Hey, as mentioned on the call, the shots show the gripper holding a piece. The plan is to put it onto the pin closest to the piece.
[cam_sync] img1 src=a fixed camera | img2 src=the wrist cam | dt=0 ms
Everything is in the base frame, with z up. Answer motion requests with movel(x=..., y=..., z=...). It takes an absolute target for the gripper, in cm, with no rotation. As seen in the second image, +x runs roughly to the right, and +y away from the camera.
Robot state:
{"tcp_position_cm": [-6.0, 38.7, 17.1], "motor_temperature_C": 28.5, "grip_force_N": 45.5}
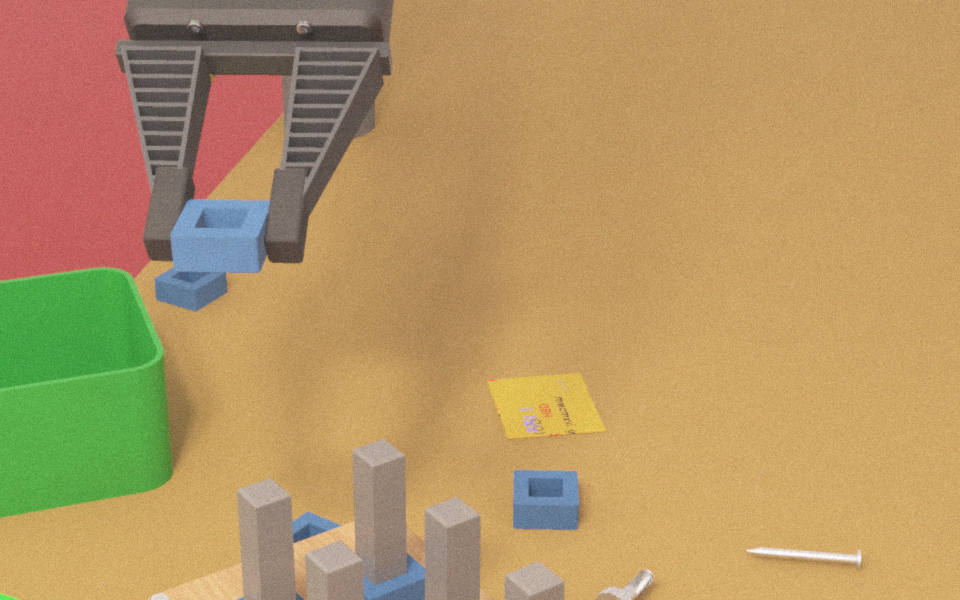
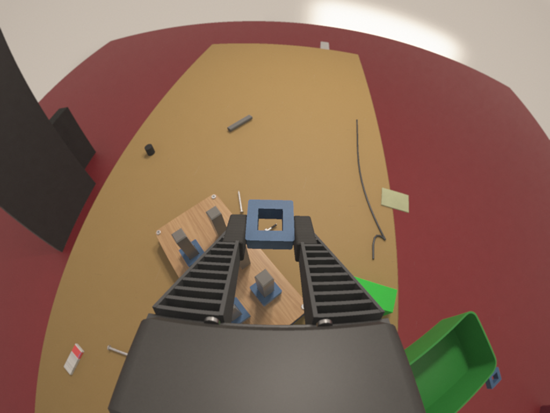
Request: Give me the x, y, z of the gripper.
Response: [-6.0, 38.7, 17.1]
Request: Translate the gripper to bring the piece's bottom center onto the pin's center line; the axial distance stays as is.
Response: movel(x=-6.6, y=38.1, z=17.1)
